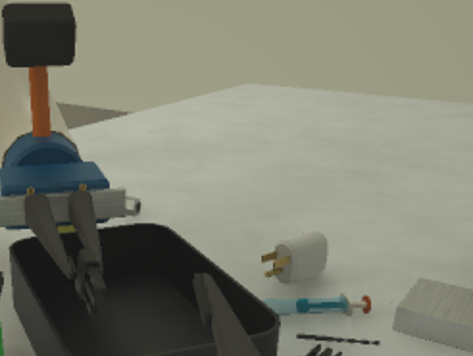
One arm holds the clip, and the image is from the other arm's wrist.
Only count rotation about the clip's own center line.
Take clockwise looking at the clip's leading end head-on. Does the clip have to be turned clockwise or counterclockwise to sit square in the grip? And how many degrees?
Counterclockwise, 9 degrees

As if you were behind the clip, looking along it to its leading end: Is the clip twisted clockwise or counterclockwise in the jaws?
Counterclockwise

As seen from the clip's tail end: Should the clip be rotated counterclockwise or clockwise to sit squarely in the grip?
Clockwise
